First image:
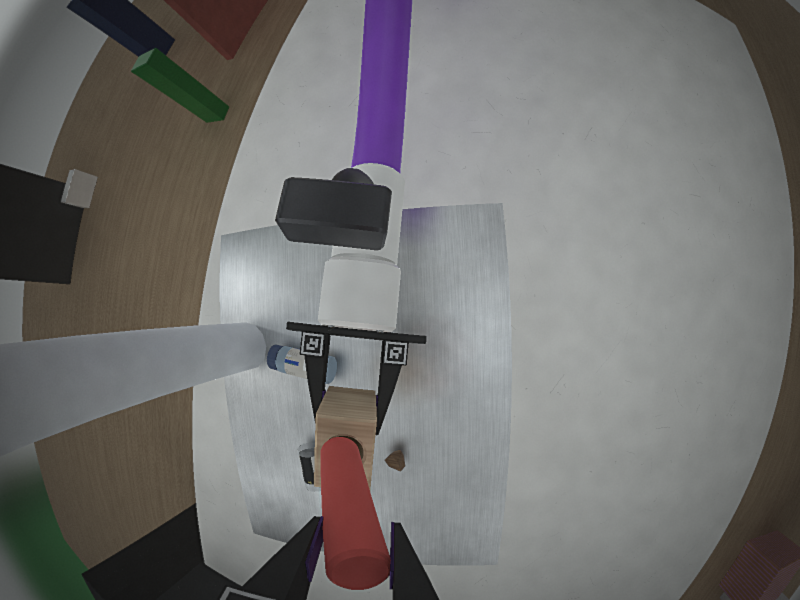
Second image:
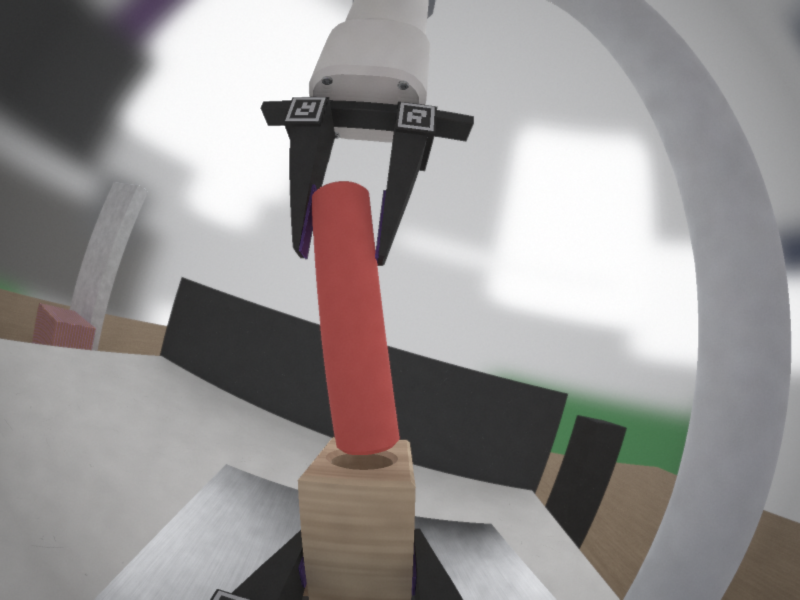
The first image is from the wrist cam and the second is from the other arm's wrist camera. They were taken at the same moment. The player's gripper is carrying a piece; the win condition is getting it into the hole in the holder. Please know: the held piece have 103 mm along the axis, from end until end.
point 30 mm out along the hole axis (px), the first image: x=340, y=477
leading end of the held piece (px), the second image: x=368, y=446
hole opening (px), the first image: x=344, y=453
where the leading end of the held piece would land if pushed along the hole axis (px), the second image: x=368, y=460
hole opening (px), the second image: x=361, y=457

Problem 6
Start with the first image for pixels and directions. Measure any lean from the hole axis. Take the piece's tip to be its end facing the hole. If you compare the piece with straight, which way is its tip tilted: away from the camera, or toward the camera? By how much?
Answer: Away from the camera, 2 degrees

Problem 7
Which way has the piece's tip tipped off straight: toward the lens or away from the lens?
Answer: Away from the lens, by 2°.
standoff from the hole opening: 5.9 mm
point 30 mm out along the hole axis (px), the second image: x=362, y=384
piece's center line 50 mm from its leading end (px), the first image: x=346, y=497
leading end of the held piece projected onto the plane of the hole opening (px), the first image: x=340, y=448
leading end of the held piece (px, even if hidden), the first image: x=339, y=452

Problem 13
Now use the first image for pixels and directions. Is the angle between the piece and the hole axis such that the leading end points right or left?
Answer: left
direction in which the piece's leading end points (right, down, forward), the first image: [-0.23, -0.01, 0.97]

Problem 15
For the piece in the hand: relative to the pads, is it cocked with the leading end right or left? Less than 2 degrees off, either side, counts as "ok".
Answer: left

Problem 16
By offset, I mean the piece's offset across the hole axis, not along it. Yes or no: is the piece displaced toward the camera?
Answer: Yes
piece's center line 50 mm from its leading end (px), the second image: x=351, y=318

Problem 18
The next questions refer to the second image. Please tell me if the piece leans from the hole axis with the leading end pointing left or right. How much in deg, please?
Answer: right, 8 degrees

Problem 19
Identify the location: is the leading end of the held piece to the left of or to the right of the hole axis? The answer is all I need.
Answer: right

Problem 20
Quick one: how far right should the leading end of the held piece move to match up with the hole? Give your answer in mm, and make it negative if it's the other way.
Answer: -2.6
